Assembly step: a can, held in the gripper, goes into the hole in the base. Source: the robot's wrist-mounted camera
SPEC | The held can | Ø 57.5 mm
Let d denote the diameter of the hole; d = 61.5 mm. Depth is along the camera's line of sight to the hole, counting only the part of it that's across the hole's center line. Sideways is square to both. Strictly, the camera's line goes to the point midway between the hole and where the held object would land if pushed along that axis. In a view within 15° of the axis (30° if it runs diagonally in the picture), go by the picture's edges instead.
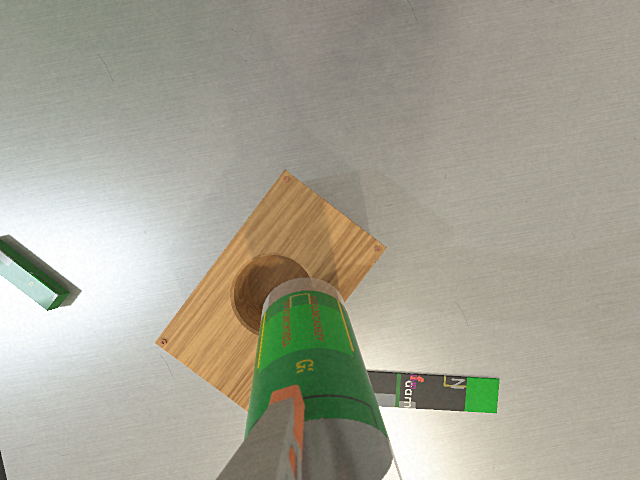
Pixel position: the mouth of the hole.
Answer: [273, 295]
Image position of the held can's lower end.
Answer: [304, 311]
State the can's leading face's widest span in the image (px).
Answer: 76 px
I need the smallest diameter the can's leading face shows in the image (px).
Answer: 61 px
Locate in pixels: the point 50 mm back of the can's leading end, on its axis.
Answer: [309, 371]
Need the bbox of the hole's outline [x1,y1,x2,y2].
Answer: [232, 255, 313, 335]
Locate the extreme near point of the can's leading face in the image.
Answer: [321, 281]
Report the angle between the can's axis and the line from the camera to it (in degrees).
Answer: 38.0°
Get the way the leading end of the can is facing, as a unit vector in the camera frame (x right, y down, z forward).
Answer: [-0.12, -0.38, 0.92]
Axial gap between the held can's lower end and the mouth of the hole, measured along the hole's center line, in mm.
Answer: 13.5 mm
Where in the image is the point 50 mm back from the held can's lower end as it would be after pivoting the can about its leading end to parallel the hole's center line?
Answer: [297, 341]
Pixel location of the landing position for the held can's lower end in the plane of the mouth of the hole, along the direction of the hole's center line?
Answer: [305, 305]
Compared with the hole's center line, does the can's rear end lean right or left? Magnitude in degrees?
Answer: Right, 14.5°
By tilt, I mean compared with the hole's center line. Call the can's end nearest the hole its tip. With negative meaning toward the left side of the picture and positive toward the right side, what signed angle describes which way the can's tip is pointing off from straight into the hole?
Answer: -14.5°
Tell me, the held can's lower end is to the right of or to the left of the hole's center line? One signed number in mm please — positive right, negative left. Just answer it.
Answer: 25.1
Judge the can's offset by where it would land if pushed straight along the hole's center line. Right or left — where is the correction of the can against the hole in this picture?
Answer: Left
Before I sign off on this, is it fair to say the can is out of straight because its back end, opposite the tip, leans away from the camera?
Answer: Yes
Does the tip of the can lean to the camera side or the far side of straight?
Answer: It leans to the camera side, by 16.3°.
